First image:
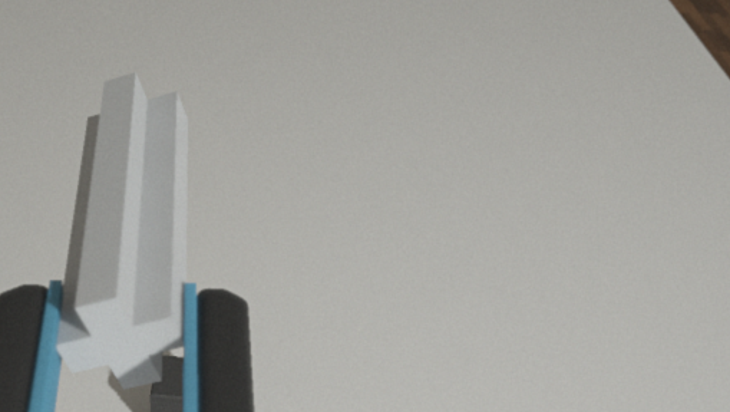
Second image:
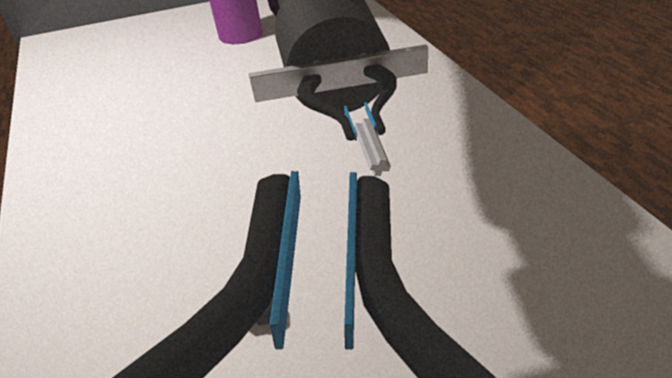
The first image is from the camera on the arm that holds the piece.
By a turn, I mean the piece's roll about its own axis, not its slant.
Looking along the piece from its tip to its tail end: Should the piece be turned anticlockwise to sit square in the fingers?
yes
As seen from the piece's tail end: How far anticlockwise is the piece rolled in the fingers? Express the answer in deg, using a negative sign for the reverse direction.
20
